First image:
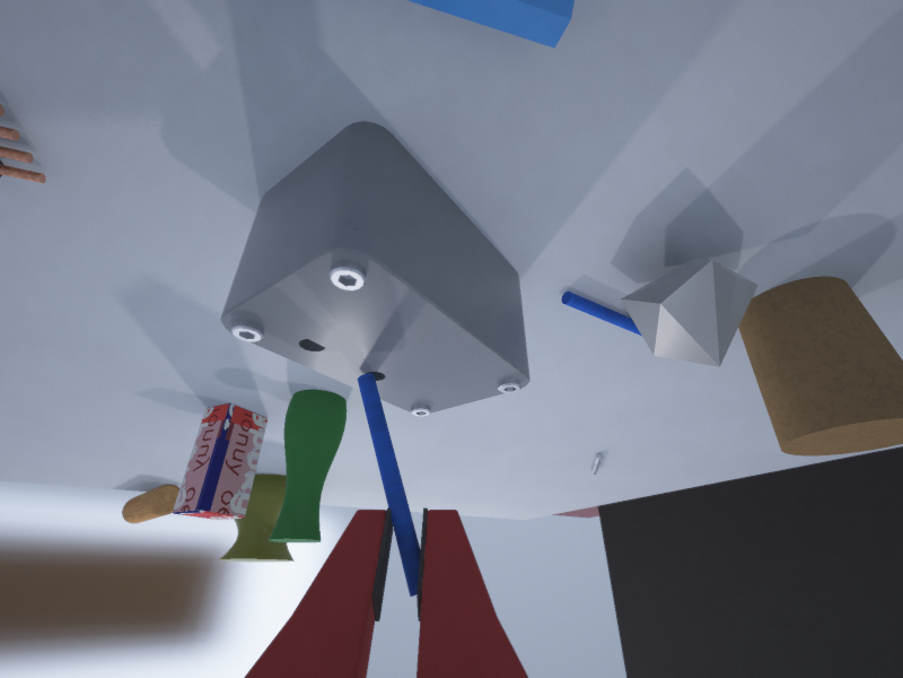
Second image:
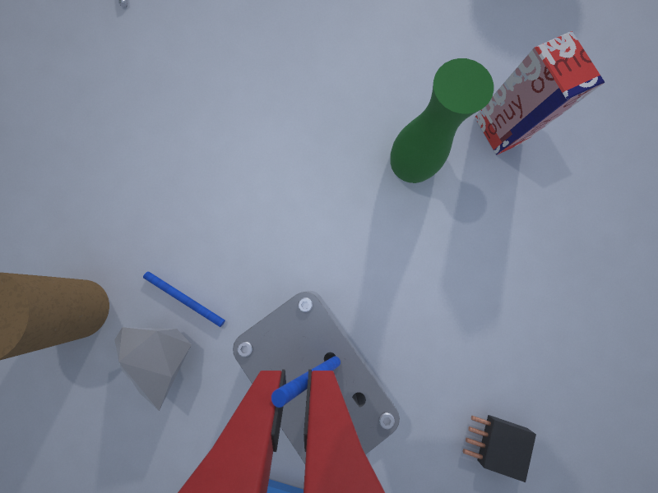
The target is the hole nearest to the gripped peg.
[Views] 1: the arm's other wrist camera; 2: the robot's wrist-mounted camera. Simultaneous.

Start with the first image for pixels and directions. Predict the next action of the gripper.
Swing the gripped peg's rear end 19° left, pivoting on its tip. Move the gripped peg 2 mm right. Then slide it straight in.
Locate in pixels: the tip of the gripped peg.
[365, 377]
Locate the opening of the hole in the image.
[375, 376]
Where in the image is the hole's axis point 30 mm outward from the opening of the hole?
[361, 509]
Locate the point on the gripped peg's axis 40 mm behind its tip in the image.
[411, 557]
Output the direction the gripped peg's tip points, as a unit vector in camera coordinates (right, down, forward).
[-0.32, -0.84, 0.45]
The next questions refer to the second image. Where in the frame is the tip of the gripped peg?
[335, 361]
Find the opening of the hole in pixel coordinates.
[330, 358]
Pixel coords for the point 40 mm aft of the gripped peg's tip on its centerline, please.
[290, 391]
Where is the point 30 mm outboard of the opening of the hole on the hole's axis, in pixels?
[330, 383]
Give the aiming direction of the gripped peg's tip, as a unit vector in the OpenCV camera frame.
[0.32, 0.17, 0.93]
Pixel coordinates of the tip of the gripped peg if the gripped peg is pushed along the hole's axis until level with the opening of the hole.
[335, 361]
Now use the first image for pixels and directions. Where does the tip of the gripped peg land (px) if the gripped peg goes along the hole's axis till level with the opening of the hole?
[366, 374]
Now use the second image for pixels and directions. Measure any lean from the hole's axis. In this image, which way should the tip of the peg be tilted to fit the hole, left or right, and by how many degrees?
Left, 18 degrees
